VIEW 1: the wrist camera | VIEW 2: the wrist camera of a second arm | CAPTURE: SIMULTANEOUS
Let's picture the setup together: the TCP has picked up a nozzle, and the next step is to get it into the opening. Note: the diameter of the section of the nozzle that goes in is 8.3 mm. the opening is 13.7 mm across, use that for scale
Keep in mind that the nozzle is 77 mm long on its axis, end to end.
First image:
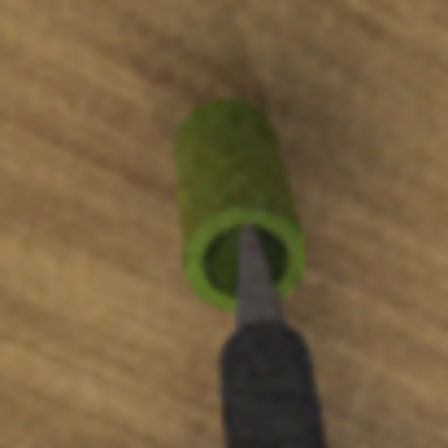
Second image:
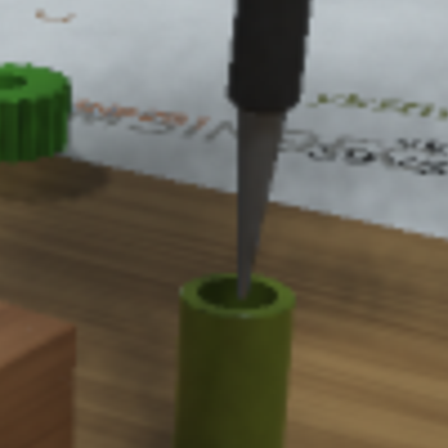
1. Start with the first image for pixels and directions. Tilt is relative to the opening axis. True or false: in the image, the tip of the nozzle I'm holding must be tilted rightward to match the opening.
False
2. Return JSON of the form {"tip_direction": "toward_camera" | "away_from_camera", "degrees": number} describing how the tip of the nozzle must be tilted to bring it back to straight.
{"tip_direction": "toward_camera", "degrees": 3}
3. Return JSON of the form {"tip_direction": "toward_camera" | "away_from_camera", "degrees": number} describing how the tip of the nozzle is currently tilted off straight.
{"tip_direction": "away_from_camera", "degrees": 3}
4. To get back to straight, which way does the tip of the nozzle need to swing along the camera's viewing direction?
Toward the camera
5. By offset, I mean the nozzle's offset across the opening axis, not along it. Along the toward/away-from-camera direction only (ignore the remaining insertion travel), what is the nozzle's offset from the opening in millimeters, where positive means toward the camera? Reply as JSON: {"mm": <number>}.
{"mm": 8}
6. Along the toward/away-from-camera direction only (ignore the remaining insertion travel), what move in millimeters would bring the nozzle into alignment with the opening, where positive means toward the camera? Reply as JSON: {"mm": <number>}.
{"mm": -8}
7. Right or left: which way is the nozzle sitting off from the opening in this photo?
right
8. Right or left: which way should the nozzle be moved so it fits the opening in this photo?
left
